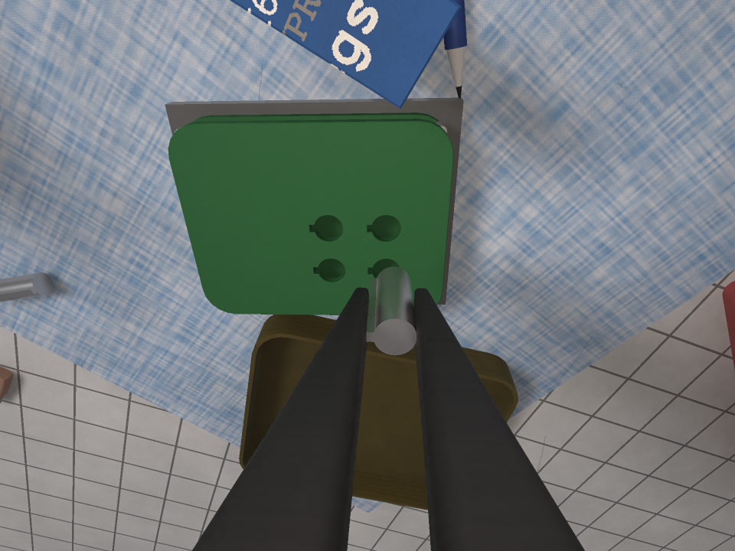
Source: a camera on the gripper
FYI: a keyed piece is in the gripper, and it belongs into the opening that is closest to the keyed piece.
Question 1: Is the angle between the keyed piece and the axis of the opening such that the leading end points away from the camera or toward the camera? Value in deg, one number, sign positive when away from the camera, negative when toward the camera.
+6
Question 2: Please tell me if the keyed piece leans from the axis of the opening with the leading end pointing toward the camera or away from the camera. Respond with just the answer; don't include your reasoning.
Away
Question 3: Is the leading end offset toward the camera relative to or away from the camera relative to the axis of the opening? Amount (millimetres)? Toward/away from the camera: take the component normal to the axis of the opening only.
Away, 3.5 mm
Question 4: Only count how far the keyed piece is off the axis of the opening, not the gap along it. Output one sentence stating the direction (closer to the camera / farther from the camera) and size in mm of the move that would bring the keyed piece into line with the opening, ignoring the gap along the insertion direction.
Move it 3.5 mm closer to the camera.
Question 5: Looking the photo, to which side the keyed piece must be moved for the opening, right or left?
Left
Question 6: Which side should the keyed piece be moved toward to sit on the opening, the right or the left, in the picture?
left
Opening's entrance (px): (386, 229)
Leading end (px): (393, 282)
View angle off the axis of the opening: 25°
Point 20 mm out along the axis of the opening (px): (385, 248)
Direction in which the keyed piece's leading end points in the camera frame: [0.04, -0.42, 0.90]
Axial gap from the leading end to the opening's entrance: 41.3 mm
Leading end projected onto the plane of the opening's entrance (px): (392, 235)
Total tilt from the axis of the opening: 6°
